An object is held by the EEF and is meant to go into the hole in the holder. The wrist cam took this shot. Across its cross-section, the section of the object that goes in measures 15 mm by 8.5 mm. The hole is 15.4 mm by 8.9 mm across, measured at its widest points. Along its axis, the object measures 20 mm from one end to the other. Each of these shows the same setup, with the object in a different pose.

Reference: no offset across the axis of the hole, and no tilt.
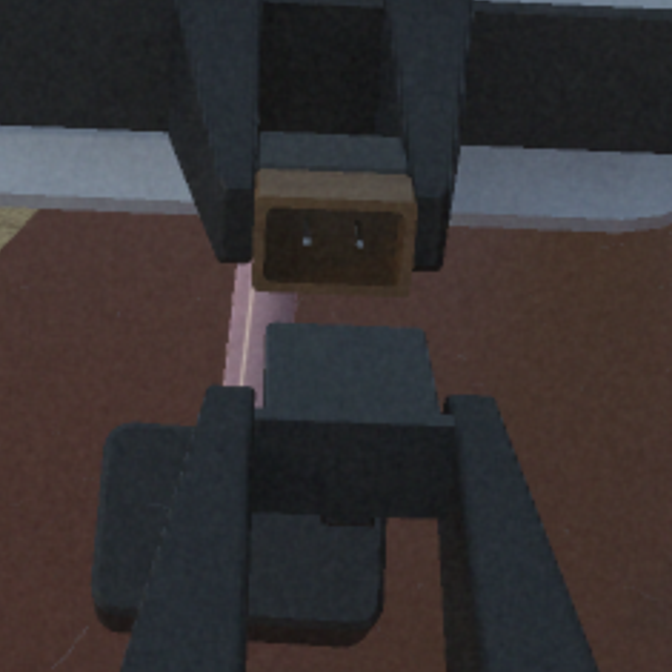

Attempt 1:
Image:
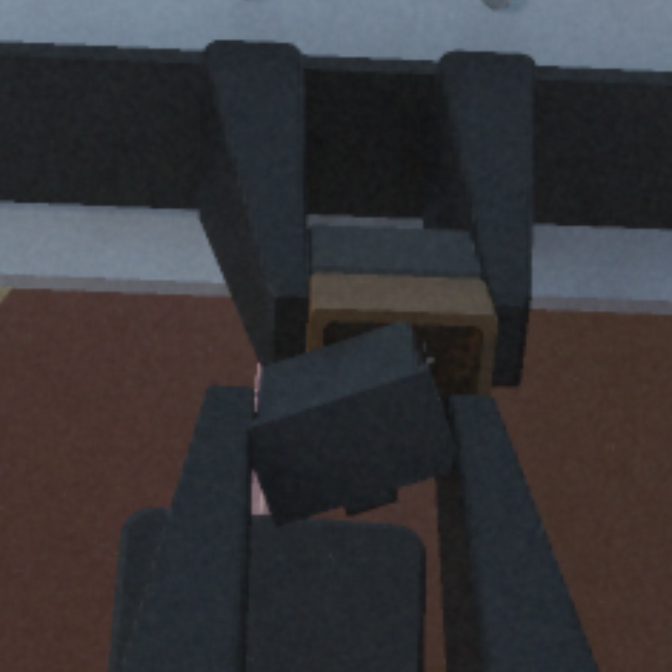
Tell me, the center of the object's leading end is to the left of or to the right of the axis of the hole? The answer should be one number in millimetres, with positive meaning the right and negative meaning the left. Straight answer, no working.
-5.3
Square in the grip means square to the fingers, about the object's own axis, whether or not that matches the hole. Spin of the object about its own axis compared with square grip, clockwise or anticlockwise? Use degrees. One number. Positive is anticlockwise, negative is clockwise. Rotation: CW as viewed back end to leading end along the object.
22
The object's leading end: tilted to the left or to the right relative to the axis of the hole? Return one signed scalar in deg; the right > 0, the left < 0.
0
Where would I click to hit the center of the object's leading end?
(347, 384)
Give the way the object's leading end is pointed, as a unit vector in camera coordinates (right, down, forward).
[0.01, -0.28, 0.96]
